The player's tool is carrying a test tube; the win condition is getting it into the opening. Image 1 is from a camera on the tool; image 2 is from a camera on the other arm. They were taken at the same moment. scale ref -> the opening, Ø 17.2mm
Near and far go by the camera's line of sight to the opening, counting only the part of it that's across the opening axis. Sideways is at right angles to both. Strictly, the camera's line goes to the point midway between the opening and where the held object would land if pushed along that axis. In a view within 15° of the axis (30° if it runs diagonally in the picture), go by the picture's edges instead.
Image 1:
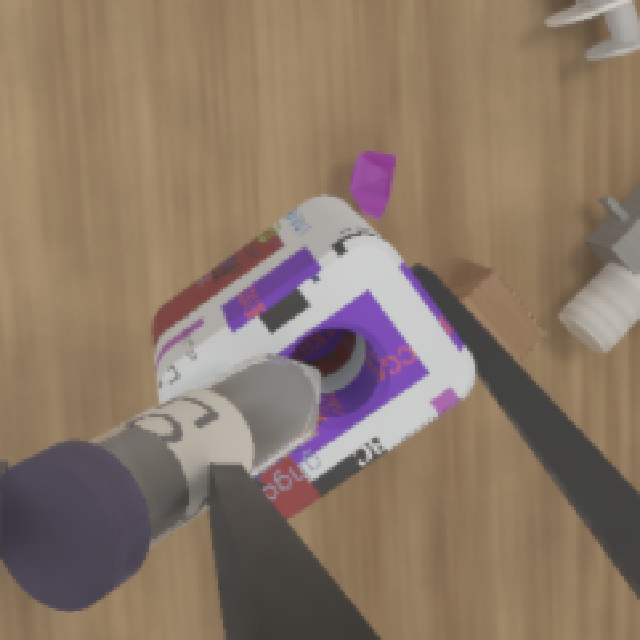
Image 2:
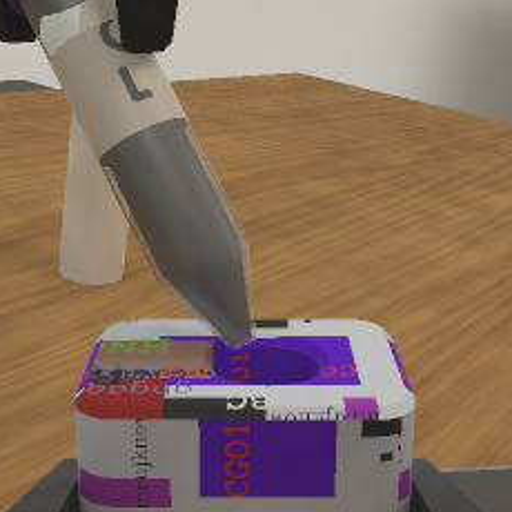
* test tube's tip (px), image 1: (311, 378)
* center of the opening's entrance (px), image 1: (334, 375)
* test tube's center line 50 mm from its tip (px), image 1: (163, 467)
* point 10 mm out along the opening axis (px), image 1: (345, 394)
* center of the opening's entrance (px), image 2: (266, 358)
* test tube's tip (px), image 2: (244, 344)
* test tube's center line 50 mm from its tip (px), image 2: (112, 79)
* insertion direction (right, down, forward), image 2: [0.00, 0.96, 0.29]
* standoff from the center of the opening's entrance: 1.3 mm
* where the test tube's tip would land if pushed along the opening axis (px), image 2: (244, 352)
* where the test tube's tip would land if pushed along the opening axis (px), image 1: (310, 375)
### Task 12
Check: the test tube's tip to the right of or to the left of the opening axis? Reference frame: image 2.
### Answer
left
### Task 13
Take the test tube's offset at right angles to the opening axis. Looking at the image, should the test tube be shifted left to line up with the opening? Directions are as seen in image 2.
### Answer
No
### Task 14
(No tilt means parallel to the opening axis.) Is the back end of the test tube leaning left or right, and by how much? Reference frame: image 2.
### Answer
Left, 27°
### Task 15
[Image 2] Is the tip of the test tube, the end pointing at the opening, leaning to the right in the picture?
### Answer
Yes
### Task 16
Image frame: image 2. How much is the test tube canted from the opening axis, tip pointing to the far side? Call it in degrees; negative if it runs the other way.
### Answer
-23
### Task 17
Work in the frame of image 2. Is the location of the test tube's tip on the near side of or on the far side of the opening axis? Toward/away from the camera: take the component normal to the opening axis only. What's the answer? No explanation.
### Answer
far side
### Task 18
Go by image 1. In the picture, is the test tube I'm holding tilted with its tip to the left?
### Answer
No
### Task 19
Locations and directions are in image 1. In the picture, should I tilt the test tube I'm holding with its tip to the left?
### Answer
Yes
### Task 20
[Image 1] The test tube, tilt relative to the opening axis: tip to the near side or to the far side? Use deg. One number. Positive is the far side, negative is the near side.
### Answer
19
